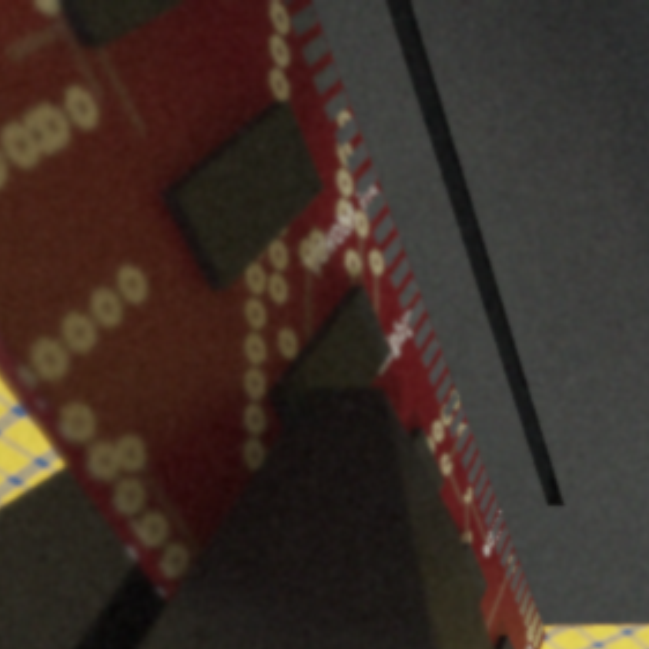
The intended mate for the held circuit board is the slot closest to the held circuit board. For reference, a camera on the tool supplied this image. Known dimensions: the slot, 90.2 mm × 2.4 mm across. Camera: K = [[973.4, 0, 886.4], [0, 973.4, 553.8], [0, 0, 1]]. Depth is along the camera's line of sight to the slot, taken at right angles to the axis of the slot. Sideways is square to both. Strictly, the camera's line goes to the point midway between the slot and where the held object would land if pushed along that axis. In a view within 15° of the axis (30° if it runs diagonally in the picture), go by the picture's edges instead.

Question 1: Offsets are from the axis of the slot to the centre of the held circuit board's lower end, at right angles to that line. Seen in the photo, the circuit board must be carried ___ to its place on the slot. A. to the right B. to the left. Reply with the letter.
B
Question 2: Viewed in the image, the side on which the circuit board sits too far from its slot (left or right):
Right
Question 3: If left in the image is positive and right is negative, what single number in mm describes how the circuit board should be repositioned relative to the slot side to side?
+2.5 mm
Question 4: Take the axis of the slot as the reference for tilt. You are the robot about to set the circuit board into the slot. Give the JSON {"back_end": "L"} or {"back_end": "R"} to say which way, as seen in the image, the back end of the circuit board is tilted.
{"back_end": "L"}
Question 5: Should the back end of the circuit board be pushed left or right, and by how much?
Right, 2°
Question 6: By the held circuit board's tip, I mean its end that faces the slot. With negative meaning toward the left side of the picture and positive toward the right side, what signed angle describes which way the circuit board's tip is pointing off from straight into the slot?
+2°
